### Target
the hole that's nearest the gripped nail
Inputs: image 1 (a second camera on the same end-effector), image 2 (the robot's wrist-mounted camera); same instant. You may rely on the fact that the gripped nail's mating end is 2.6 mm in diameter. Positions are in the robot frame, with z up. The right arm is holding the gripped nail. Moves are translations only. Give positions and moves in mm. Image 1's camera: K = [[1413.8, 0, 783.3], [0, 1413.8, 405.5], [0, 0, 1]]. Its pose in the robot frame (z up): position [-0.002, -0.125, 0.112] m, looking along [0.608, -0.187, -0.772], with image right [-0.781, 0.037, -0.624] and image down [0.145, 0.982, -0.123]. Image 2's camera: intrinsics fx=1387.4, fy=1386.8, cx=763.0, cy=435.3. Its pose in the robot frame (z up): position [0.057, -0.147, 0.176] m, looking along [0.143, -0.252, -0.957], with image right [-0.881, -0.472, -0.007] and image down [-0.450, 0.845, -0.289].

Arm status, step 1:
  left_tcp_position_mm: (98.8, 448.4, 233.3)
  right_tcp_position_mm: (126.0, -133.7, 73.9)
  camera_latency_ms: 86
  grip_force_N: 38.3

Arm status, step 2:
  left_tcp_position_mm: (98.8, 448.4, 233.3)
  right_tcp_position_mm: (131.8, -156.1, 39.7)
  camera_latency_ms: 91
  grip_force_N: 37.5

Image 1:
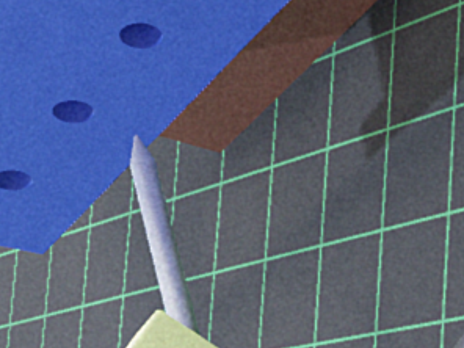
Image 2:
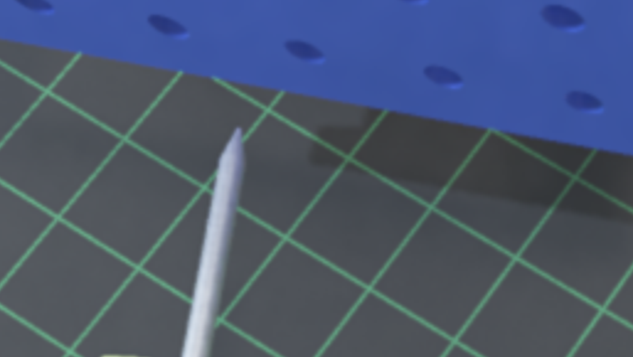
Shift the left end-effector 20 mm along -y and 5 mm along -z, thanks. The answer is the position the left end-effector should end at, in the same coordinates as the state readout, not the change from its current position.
(98.8, 428.4, 228.3)
